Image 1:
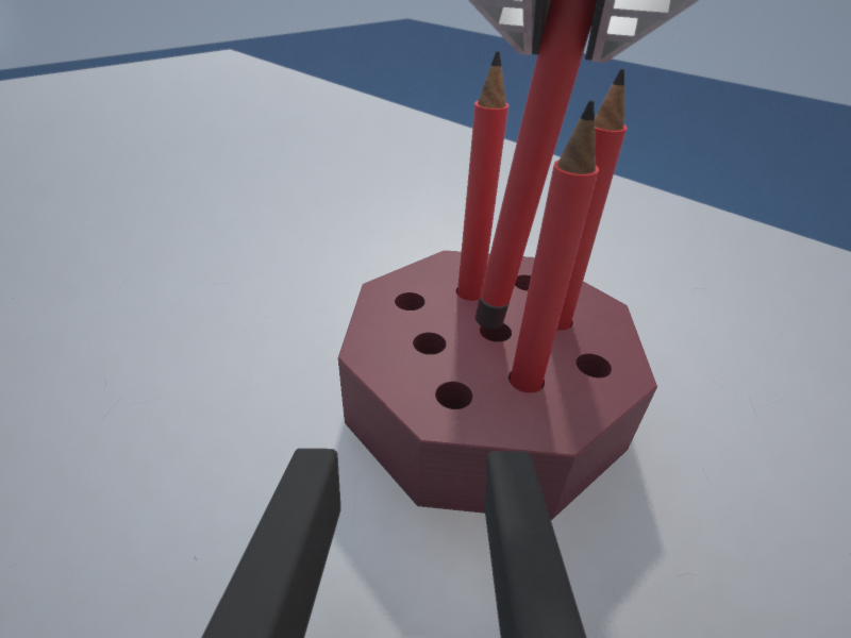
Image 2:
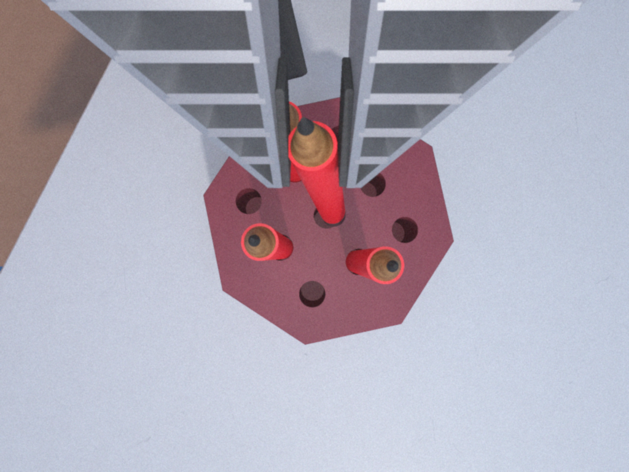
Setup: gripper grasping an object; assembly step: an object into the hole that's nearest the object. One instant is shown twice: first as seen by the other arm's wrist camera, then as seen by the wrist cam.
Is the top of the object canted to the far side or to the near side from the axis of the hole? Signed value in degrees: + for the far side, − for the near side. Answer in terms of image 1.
-3.1

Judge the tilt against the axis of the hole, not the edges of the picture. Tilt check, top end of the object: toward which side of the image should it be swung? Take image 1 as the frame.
Left
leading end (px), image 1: (488, 320)
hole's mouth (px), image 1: (495, 331)
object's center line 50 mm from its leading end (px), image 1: (518, 210)
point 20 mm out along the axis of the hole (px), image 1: (502, 290)
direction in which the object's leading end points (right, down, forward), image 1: [-0.11, 0.73, 0.68]
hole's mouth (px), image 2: (326, 215)
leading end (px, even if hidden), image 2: (333, 215)
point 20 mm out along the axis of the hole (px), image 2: (327, 211)
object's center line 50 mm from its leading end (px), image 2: (327, 196)
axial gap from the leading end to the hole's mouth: 4 mm
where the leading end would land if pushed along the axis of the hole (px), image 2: (333, 216)
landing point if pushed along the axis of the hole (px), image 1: (487, 329)
